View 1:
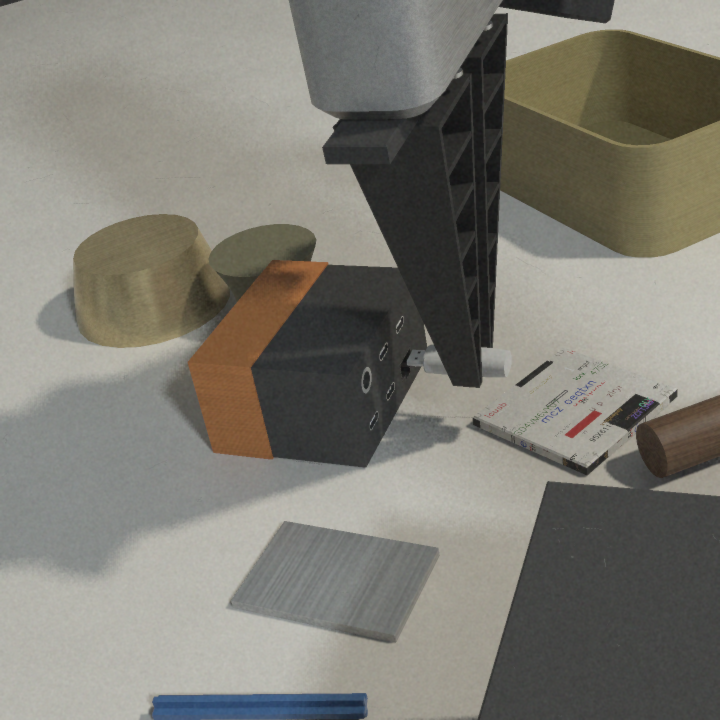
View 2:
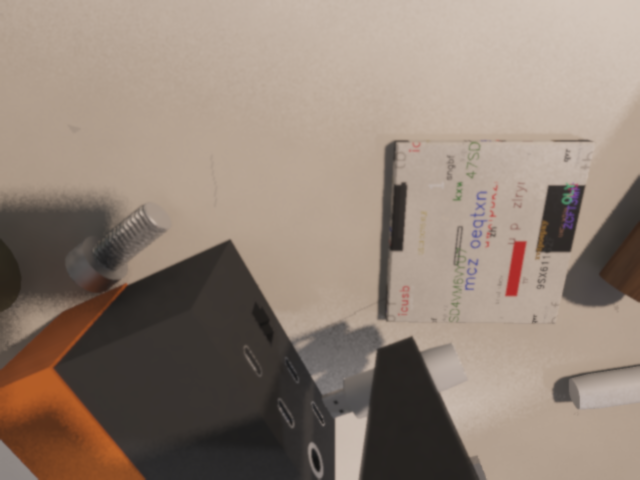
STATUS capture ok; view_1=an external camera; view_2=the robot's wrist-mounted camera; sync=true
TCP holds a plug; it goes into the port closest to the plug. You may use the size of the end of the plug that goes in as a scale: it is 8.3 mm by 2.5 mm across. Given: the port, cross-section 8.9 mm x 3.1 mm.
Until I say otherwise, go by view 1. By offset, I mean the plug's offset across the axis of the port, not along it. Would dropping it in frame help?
No
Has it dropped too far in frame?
Yes
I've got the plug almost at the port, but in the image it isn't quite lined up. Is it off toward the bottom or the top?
bottom
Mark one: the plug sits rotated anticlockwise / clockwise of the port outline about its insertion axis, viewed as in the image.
anticlockwise
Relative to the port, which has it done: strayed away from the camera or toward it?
toward
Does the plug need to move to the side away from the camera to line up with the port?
Yes
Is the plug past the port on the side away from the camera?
No
